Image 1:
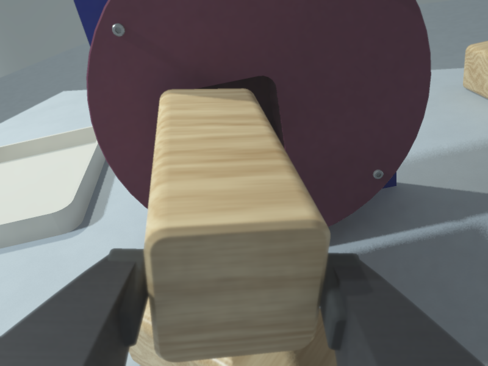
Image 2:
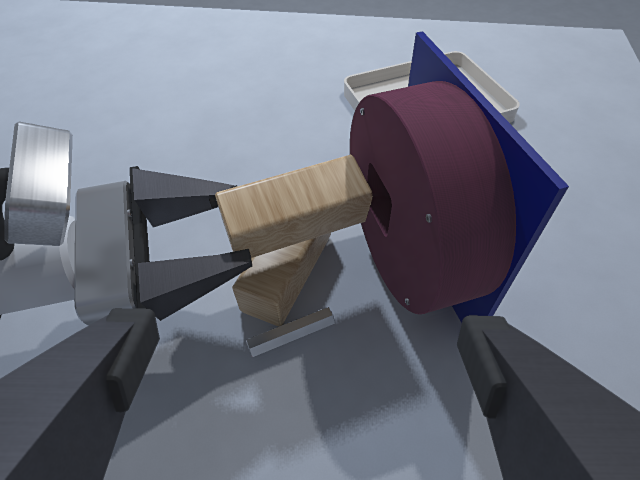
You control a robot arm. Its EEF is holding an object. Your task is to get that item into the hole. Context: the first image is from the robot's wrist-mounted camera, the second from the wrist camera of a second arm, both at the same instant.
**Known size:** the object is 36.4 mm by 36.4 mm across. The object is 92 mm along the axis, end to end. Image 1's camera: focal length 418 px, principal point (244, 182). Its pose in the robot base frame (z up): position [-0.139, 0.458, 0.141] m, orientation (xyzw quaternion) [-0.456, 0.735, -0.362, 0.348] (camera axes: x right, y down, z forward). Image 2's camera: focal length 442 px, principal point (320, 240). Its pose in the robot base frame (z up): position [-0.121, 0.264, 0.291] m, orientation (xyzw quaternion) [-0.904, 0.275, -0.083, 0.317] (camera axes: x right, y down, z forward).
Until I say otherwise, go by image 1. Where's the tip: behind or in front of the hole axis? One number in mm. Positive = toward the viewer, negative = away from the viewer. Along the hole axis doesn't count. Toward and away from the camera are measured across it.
3
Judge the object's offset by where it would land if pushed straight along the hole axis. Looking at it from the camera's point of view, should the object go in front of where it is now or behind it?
behind
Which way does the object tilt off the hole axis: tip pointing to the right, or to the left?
left
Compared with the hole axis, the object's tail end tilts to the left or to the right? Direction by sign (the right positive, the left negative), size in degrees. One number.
4.1
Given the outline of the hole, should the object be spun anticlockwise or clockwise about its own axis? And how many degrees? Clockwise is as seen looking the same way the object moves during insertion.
anticlockwise, 12.2°
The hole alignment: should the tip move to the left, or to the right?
right
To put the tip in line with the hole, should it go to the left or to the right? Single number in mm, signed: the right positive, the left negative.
11
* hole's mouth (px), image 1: (235, 128)
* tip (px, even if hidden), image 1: (208, 133)
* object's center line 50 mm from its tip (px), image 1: (220, 196)
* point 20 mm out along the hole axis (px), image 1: (237, 148)
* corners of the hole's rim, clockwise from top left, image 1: (176, 92), (274, 72), (287, 160), (200, 177)
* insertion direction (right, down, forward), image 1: [-0.07, -0.49, 0.87]
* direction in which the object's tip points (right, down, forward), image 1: [-0.14, -0.47, 0.87]
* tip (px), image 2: (359, 188)
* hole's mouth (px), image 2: (378, 200)
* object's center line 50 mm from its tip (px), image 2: (289, 209)
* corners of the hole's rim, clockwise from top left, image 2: (369, 158), (392, 200), (386, 240), (365, 200)
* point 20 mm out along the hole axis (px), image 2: (349, 207)
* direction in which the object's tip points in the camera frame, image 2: [0.93, -0.30, 0.21]
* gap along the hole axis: 10 mm
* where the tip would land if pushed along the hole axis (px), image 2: (372, 185)
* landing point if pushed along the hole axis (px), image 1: (208, 124)
